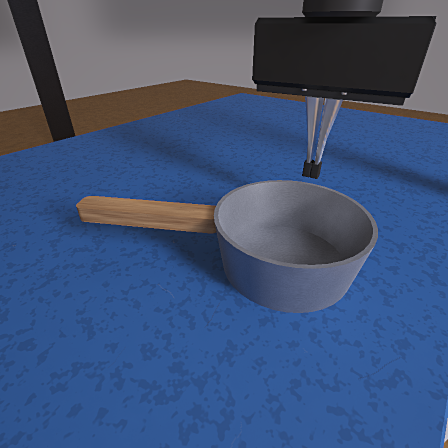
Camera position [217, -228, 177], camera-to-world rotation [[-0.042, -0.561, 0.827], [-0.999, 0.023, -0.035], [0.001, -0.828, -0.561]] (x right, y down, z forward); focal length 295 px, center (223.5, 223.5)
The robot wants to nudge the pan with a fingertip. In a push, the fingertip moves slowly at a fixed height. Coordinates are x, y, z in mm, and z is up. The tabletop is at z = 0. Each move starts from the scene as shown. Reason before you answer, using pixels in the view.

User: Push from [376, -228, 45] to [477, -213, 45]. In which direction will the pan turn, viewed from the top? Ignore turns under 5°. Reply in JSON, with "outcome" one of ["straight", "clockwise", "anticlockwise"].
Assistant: Center of mass: [276, 244]
Path: [215, 252] to [197, 187]
Looking along the push, its line passes 58 mm left of the center of mass.
Pushing on the left turns it clockwise.
Answer: {"outcome": "clockwise"}

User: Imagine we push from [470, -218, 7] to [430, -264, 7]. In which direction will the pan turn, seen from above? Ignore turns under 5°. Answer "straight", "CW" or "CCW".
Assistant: Center of mass: [276, 244]
Path: [204, 222] to [253, 245]
The line of the push goes through the center of mass.
That leaves almost no lever to turn it.
Answer: straight

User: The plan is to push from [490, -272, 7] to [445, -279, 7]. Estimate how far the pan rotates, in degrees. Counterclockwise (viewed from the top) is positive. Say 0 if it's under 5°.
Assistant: Center of mass: [276, 244]
Path: [253, 211] to [266, 235]
Looking along the push, its line passes 2 mm left of the center of mass.
That leaves almost no lever to turn it.
Answer: 0

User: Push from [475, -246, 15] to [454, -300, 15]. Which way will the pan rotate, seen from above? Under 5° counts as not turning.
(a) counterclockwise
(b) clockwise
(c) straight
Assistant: Center of mass: [276, 244]
Path: [230, 213] to [287, 223]
Looking along the push, its line passes 42 mm left of the center of mass.
Pushing on the left turns it clockwise.
Answer: b
